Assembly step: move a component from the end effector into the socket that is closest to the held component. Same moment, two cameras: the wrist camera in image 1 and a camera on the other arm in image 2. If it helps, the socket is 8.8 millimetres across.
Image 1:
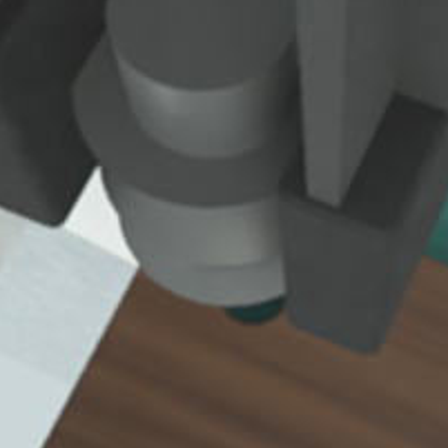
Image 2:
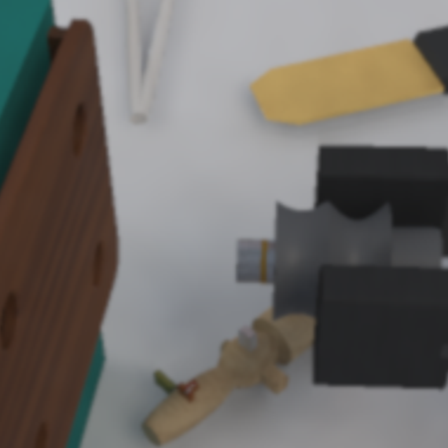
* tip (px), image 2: (237, 260)
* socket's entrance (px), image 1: (253, 291)
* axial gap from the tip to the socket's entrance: 0.0267 m
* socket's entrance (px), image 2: (99, 264)
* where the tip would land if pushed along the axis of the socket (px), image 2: (99, 244)
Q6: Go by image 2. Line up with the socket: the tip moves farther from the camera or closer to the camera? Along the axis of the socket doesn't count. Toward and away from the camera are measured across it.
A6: farther
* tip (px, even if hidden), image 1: (237, 229)
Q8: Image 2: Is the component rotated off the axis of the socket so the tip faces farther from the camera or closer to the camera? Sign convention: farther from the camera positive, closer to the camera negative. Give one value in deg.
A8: -4
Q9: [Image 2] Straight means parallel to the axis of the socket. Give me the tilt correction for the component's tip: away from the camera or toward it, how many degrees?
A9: Away from the camera, 4°
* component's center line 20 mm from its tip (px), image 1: (221, 131)
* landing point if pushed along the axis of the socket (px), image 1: (229, 310)
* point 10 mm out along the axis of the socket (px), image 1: (258, 263)
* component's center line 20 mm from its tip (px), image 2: (343, 263)
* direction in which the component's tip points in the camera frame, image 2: [-1.00, -0.03, 0.05]
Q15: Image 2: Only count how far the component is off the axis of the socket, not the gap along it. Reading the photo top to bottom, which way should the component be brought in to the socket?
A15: Toward the bottom
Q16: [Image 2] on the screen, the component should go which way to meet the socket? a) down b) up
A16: a
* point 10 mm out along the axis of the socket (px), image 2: (149, 270)
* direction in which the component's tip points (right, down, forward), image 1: [-0.02, 0.33, 0.94]
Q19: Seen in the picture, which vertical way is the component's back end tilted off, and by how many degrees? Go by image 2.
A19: Up, 5°
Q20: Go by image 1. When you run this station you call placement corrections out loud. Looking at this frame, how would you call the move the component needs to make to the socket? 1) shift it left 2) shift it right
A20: 2
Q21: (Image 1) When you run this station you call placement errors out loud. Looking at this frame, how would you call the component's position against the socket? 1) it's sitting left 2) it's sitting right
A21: 1
